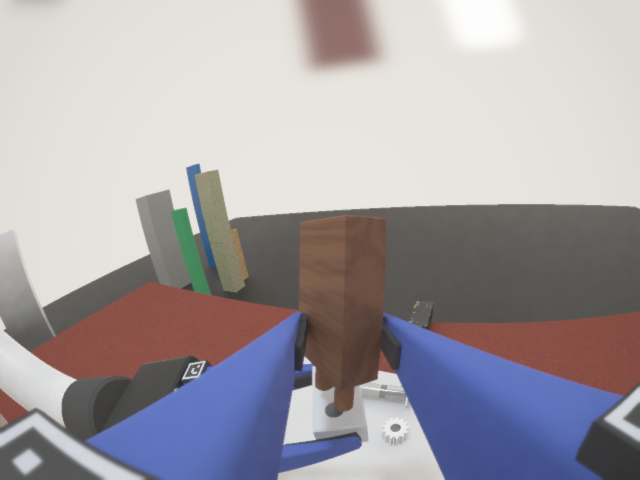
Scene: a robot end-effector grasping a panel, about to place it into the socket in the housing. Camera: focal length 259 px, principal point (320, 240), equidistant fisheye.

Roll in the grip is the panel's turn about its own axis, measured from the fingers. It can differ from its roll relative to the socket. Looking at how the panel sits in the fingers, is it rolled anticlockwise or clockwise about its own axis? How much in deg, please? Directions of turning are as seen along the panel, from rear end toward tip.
anticlockwise, 26°
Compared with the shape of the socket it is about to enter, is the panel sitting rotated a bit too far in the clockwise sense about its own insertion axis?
No
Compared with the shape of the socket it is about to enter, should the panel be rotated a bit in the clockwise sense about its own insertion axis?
Yes
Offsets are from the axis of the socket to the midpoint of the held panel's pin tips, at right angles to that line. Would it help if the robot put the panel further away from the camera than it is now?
Yes
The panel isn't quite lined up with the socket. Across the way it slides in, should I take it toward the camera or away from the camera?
away
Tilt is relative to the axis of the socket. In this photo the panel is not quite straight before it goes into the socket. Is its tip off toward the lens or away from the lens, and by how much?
Toward the lens, 19°
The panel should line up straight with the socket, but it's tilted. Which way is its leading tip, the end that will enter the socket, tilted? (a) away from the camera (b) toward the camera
b
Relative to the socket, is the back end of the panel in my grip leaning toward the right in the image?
Yes
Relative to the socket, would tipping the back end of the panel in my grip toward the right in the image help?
No
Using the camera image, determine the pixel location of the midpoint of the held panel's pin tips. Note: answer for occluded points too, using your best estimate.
(332, 396)
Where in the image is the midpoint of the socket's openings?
(333, 394)
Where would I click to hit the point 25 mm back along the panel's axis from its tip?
(334, 343)
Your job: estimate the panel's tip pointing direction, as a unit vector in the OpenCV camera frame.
[-0.02, 1.00, -0.01]
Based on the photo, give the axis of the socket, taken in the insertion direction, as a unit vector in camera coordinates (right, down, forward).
[0.16, 0.93, 0.34]
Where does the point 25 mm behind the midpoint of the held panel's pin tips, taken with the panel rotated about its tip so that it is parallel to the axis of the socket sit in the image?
(323, 357)
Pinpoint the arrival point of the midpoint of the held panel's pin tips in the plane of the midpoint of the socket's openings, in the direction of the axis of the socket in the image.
(335, 406)
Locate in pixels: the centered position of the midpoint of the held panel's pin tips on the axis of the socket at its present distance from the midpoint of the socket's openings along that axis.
(330, 384)
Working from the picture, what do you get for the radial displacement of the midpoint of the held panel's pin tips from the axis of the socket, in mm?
7 mm
